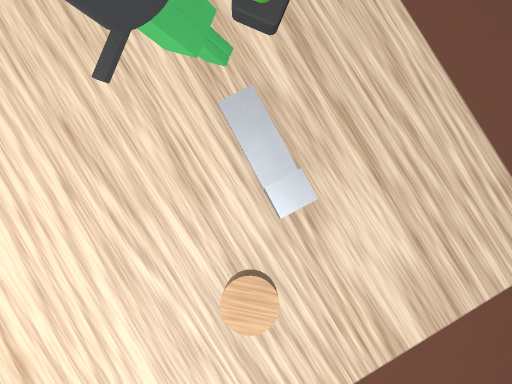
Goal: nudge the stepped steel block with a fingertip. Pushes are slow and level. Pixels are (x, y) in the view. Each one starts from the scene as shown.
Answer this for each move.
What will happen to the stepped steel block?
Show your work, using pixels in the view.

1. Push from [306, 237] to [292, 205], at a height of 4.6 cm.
Center of mass: [273, 166]
The line of the push goes through the center of mass.
That leaves almost no lever to turn it.
Answer: It slides along with almost no turn.

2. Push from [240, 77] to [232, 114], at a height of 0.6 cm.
Center of mass: [273, 166]
Looking along the push, its line passes 5.7 cm right of the center of mass.
Pushing on the right turns it counterclockwise.
Answer: It slides, and turns counterclockwise by about 15° (seen from above).

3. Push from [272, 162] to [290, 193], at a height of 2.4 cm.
Center of mass: [273, 166]
The line of the push goes through the center of mass.
That leaves almost no lever to turn it.
Answer: It slides along with almost no turn.

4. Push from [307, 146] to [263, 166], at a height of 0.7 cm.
Center of mass: [273, 166]
Looking along the push, its line passes 0.5 cm right of the center of mass.
Pushing on the right turns it counterclockwise.
Answer: It slides, and turns counterclockwise by about 40° (seen from above).

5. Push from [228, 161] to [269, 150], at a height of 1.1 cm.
Center of mass: [273, 166]
Looking along the push, its line passes 1.8 cm left of the center of mass.
Pushing on the left turns it clockwise.
Answer: It slides, and turns clockwise by about 30° (seen from above).

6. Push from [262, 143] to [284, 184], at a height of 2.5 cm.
Center of mass: [273, 166]
The line of the push goes through the center of mass.
That leaves almost no lever to turn it.
Answer: It slides along with almost no turn.

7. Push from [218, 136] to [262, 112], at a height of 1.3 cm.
Center of mass: [273, 166]
Looking along the push, its line passes 5.9 cm left of the center of mass.
Pushing on the left turns it clockwise.
Answer: It slides, and turns clockwise by about 30° (seen from above).

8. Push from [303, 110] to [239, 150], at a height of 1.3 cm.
Center of mass: [273, 166]
Looking along the push, its line passes 3.5 cm right of the center of mass.
Pushing on the right turns it counterclockwise.
Answer: It slides, and turns counterclockwise by about 45° (seen from above).
